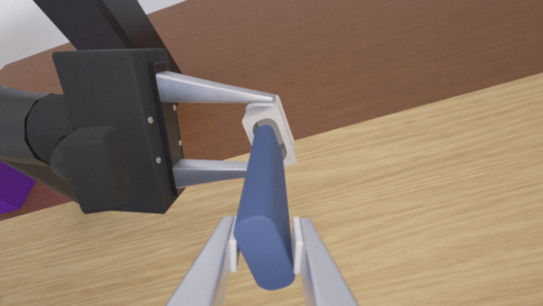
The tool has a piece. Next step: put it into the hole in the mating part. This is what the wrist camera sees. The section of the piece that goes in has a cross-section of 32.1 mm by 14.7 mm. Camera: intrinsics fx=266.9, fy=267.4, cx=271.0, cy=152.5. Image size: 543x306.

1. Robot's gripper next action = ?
Move the piece 2.1 mm toward the camera. Then push it straight in.
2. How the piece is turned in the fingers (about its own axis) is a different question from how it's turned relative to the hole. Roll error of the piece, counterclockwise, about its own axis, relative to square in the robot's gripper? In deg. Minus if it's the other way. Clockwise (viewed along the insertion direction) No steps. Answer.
21
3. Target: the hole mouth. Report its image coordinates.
(270, 141)
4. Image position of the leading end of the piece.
(269, 145)
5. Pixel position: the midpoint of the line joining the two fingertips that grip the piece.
(266, 229)
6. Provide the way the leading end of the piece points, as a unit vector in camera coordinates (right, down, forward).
[0.00, -0.35, 0.94]
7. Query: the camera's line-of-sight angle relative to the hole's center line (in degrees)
18 degrees
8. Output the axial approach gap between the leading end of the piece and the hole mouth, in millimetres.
1.4 mm
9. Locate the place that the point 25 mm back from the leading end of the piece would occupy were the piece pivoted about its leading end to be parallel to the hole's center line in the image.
(268, 157)
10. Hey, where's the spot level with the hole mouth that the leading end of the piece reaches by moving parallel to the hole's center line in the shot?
(269, 144)
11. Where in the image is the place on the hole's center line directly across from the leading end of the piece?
(270, 142)
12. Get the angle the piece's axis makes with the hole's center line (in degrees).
0 degrees
